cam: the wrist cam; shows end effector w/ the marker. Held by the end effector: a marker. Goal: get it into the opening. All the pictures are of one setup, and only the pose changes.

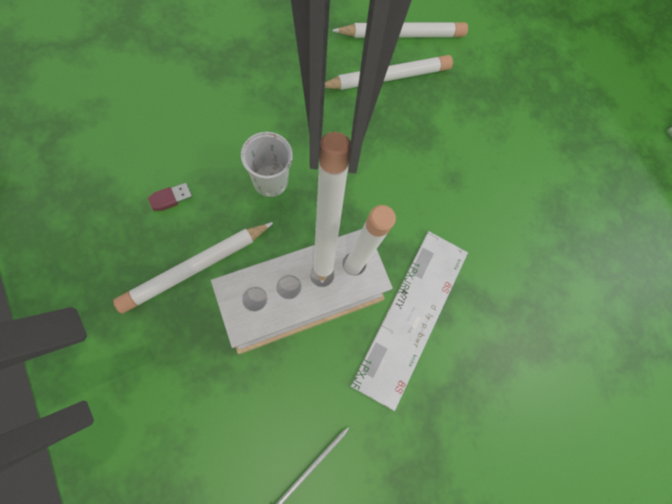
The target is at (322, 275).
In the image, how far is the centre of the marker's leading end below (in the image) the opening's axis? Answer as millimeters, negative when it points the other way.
+4.7
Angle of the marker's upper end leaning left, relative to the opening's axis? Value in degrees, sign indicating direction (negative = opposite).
+1
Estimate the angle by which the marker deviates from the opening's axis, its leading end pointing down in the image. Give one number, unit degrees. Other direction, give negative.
+14
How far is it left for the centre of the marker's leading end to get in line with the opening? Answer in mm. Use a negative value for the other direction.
-0.1
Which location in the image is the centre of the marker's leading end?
(322, 281)
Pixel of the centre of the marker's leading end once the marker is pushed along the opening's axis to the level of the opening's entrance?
(322, 282)
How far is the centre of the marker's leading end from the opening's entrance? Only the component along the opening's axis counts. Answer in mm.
Unclear from nearly end-on: about 0 to 13 mm. A look from the side would help.

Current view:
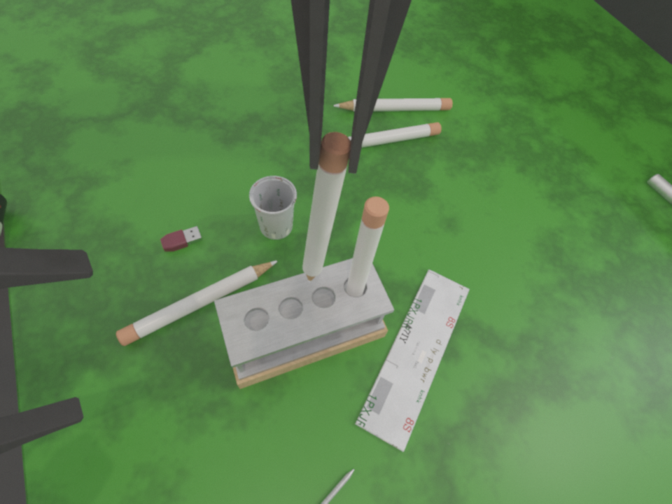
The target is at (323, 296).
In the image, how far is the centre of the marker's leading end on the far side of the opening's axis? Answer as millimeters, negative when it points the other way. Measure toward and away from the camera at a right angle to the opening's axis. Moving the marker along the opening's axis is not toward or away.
+5.0
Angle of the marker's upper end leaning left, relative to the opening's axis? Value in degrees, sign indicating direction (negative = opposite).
-4
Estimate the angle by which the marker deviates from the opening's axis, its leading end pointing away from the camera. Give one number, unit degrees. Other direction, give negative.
0
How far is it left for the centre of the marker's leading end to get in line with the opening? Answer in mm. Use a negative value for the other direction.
-10.0
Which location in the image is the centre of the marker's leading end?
(309, 281)
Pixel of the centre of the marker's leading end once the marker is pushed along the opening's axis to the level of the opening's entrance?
(309, 288)
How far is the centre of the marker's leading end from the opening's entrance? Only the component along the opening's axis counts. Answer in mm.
10.7 mm

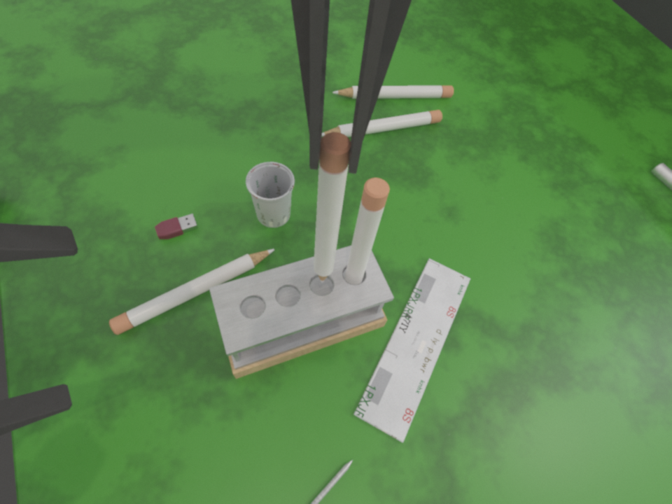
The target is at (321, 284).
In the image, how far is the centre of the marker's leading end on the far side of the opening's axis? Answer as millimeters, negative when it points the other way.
+1.6
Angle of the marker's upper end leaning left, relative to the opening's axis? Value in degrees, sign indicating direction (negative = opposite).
0
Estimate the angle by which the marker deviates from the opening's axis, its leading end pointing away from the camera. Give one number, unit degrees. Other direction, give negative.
0
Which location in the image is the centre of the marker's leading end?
(322, 281)
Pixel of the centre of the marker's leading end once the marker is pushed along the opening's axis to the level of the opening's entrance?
(322, 281)
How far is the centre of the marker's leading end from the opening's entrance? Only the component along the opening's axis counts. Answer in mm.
0.3 mm
